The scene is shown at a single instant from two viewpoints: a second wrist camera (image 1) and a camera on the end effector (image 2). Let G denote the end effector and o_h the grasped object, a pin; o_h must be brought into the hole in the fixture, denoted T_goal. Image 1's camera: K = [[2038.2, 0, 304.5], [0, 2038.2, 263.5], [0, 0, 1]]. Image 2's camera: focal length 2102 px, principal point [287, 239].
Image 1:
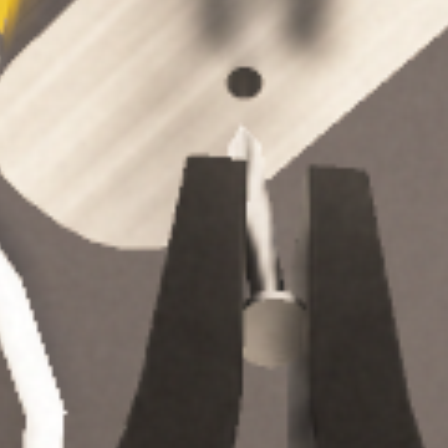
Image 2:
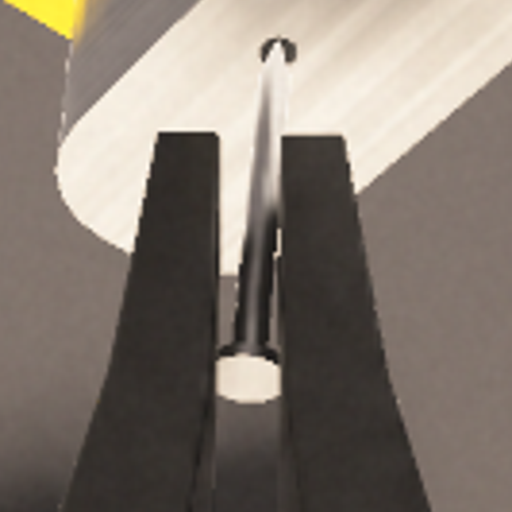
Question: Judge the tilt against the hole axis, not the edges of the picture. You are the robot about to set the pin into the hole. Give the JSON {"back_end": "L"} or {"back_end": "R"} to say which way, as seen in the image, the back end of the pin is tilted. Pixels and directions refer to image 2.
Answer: {"back_end": "L"}
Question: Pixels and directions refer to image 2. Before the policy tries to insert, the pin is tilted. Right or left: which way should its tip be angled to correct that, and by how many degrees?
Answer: Left, 4 degrees
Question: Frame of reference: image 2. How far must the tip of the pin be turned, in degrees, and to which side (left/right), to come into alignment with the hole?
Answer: 4 degrees, left
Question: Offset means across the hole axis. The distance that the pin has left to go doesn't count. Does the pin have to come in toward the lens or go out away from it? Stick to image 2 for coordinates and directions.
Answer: out
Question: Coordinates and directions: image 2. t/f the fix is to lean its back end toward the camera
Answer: true
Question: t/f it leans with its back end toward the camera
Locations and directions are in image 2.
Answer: false
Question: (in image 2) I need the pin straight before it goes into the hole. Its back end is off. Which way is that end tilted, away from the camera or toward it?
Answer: Away from the camera.
